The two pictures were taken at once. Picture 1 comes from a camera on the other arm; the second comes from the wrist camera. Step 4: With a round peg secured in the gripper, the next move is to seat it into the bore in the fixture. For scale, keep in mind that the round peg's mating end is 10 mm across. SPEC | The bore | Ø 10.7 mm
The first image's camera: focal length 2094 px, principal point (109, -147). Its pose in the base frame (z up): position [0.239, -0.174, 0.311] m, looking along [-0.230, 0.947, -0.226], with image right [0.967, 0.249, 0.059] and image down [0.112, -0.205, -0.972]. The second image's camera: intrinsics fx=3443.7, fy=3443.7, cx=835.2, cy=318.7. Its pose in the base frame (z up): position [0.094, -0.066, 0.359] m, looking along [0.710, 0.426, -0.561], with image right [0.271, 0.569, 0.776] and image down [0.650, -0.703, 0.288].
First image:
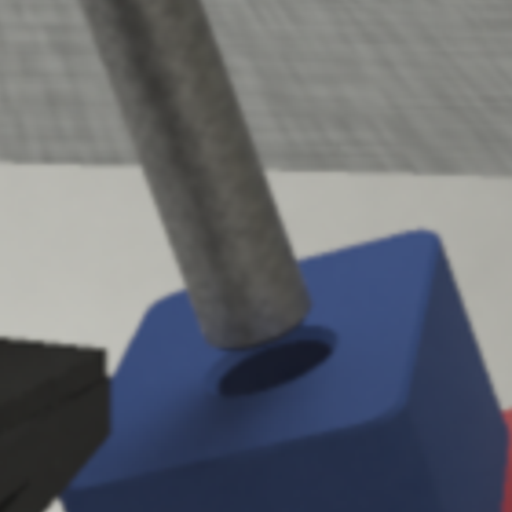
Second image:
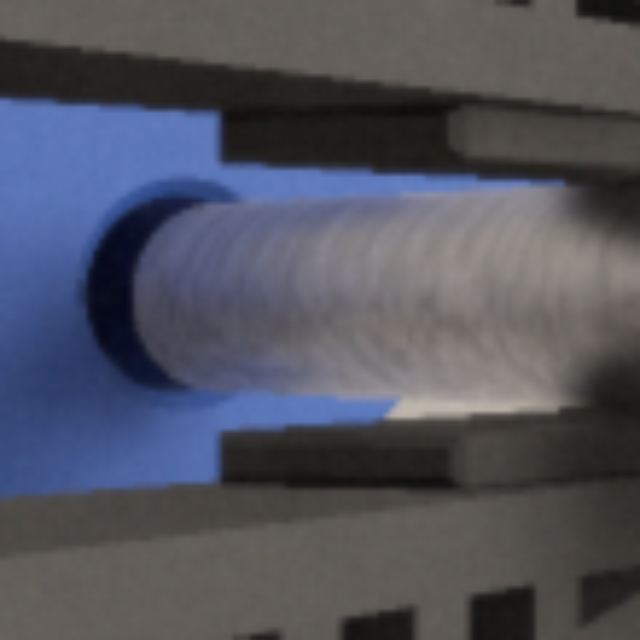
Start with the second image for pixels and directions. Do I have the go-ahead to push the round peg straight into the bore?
Yes. It's lined up and straight, so guide it straight in.
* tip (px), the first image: (261, 328)
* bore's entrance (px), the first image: (270, 360)
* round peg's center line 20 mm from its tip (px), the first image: (183, 118)
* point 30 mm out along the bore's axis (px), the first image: (154, 44)
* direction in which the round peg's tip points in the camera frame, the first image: [0.34, 0.93, 0.12]
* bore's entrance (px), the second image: (185, 294)
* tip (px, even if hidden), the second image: (213, 297)
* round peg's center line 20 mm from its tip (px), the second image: (398, 296)
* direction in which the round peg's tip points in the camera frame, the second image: [-0.59, 0.00, 0.80]
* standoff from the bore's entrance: 3.1 mm
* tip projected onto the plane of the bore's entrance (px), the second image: (187, 297)
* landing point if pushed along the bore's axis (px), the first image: (273, 359)
